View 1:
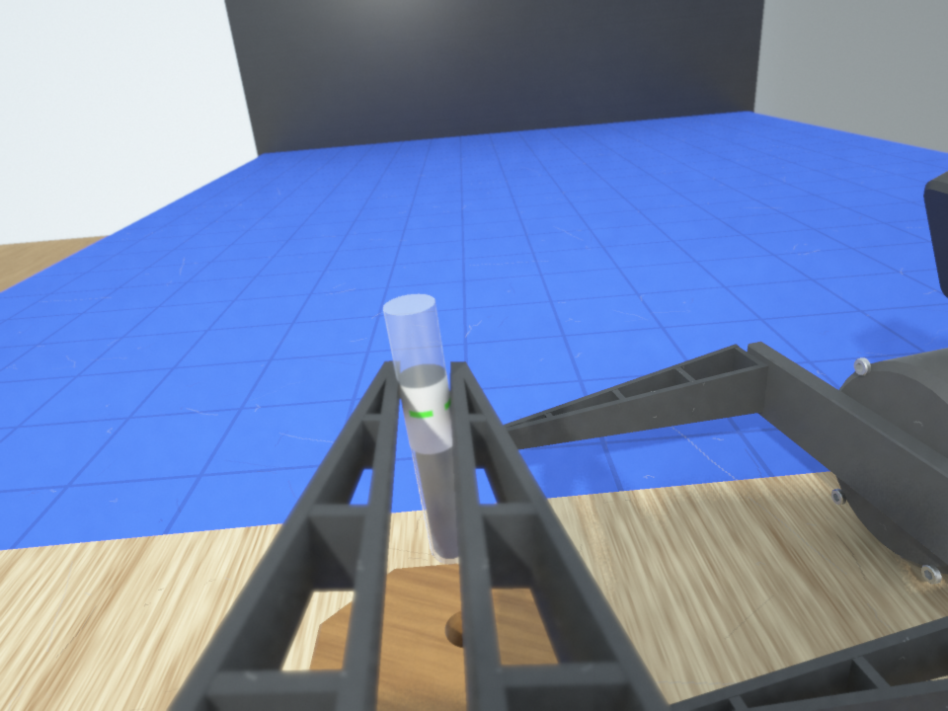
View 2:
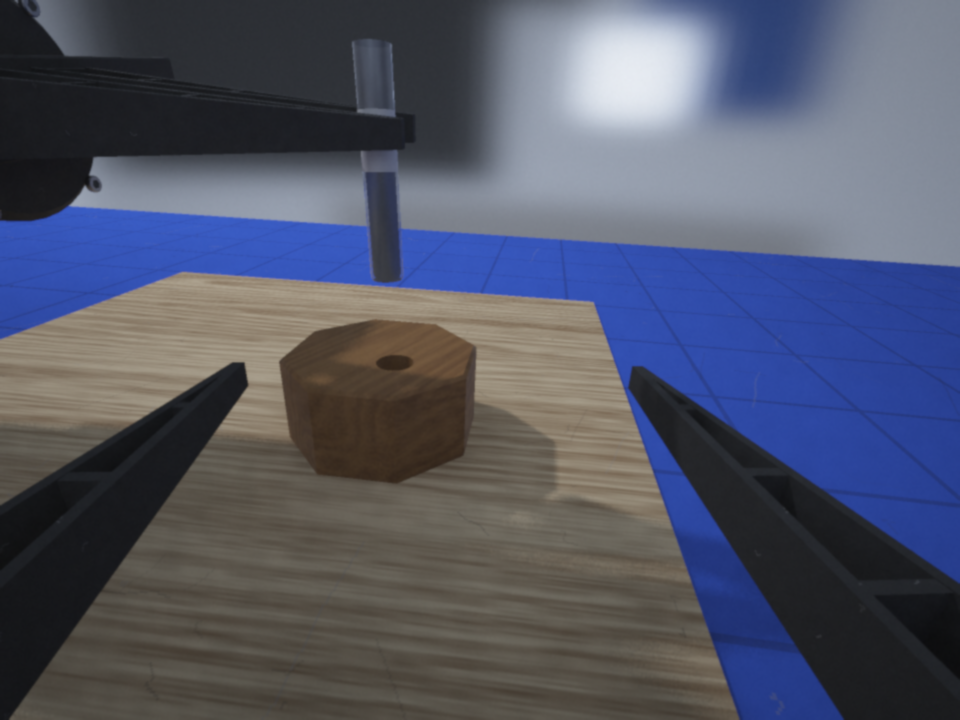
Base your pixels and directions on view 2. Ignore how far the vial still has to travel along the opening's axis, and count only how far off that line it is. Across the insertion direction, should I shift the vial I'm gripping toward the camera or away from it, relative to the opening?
I should shift it toward the camera.
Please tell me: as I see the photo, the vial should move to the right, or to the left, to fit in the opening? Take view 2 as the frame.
To the right
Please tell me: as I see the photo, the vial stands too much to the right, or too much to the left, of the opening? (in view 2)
Too much to the left
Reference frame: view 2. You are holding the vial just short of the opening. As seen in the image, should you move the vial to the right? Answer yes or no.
Yes
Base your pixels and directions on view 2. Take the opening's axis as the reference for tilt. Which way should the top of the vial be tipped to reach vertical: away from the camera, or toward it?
toward
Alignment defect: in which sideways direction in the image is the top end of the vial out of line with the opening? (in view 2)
Left
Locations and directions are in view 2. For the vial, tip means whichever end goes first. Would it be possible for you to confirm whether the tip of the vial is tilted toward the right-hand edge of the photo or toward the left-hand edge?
It is tilted toward the right-hand edge.
